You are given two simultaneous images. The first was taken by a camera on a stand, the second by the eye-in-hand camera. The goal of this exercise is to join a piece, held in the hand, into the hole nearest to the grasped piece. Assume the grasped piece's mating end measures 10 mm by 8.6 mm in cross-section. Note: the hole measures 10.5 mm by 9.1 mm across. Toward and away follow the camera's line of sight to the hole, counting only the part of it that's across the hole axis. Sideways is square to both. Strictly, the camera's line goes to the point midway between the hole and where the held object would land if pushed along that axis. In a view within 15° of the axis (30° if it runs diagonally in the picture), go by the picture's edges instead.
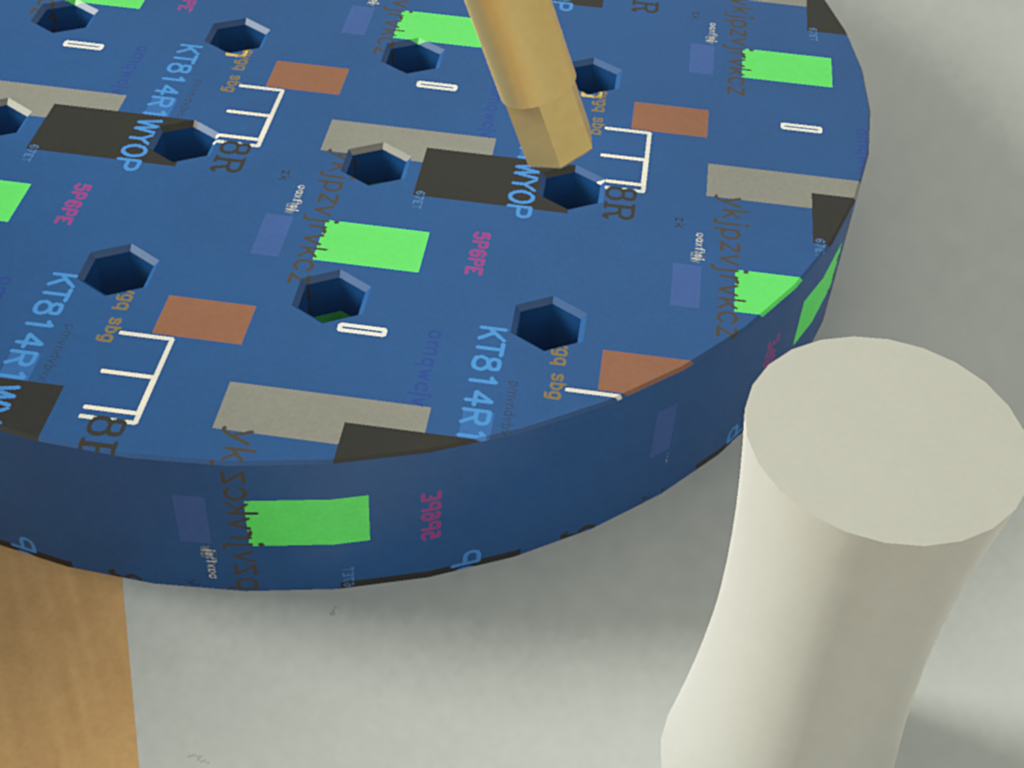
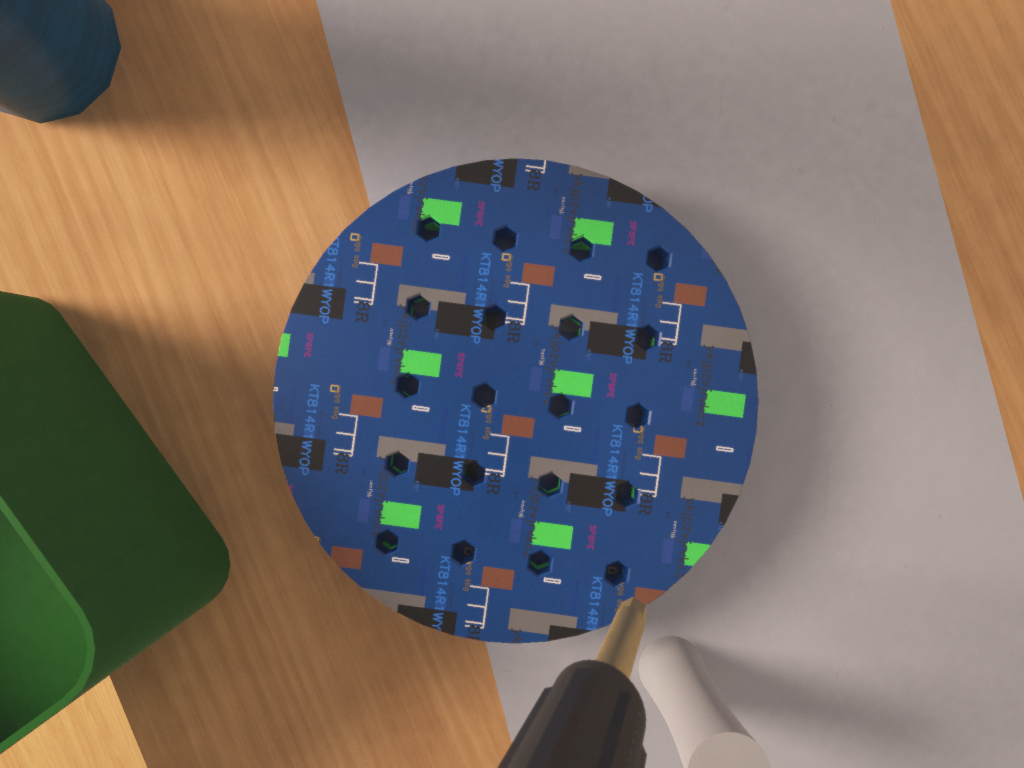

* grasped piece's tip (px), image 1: [560, 150]
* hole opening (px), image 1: [549, 323]
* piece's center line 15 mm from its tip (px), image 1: [526, 52]
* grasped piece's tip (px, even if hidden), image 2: [633, 610]
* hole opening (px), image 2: [617, 574]
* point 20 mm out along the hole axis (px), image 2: [627, 594]
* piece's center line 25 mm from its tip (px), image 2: [623, 639]
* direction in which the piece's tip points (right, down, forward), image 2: [0.36, 0.06, 0.93]
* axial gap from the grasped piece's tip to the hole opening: 31.6 mm
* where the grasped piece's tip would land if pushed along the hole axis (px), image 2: [615, 576]
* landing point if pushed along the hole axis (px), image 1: [545, 327]
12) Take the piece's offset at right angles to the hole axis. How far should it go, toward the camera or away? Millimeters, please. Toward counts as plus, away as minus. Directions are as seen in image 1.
-1.1 mm
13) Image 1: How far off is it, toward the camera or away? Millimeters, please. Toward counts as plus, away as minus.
+1.1 mm
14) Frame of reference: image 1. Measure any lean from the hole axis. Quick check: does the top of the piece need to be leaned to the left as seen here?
No.
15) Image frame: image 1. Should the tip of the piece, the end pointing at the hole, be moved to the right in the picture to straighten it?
No
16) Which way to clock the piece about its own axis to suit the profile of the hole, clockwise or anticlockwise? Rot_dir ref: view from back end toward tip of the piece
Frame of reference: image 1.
clockwise
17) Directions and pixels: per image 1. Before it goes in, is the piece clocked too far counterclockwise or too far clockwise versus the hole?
counterclockwise
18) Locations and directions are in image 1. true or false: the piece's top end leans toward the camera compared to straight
false
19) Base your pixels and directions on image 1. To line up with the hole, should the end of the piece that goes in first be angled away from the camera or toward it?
away
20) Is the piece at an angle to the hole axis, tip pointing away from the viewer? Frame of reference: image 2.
yes
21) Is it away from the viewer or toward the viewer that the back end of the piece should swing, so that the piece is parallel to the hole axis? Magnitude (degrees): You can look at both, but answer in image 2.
13 degrees away
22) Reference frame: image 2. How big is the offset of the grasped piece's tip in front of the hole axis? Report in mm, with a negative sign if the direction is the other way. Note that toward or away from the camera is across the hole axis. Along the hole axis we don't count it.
-0.6
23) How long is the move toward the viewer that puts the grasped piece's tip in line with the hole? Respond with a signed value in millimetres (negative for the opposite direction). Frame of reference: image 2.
0.6
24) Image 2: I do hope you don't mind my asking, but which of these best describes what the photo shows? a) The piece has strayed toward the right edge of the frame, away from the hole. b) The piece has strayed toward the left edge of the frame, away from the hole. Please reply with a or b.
b
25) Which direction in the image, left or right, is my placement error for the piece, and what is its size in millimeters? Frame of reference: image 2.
Left, 1.0 mm
